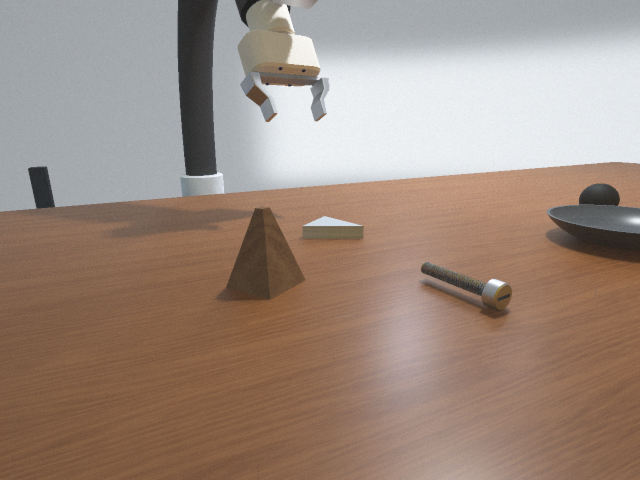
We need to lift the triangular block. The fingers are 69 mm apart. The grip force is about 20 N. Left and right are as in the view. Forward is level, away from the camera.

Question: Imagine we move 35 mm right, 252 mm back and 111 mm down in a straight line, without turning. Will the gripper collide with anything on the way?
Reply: Yes.
